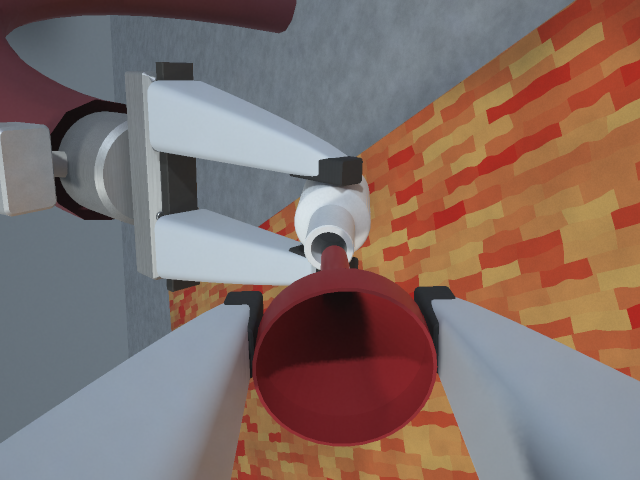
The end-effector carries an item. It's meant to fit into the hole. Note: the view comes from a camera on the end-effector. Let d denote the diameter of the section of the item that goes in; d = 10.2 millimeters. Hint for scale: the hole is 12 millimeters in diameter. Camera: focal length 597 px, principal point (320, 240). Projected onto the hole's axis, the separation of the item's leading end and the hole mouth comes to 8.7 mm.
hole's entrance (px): (328, 249)
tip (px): (334, 257)
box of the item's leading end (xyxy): [321, 245, 347, 269]
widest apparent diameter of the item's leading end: 26 px
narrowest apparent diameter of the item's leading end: 24 px
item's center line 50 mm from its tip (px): (341, 338)
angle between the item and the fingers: 8 degrees
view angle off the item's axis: 23 degrees
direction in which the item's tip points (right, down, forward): [-0.01, -0.35, 0.94]
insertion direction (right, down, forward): [0.06, -0.36, 0.93]
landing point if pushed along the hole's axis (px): (335, 247)
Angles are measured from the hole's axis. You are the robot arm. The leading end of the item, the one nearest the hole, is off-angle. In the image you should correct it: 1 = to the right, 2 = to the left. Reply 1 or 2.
1
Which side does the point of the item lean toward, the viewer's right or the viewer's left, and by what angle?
The viewer's left, 4°
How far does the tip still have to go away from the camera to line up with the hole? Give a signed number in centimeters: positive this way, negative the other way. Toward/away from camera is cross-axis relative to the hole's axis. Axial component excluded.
0.1
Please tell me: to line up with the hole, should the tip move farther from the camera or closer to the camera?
farther
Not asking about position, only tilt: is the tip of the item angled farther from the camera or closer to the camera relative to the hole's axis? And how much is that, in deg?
farther, 1 degree
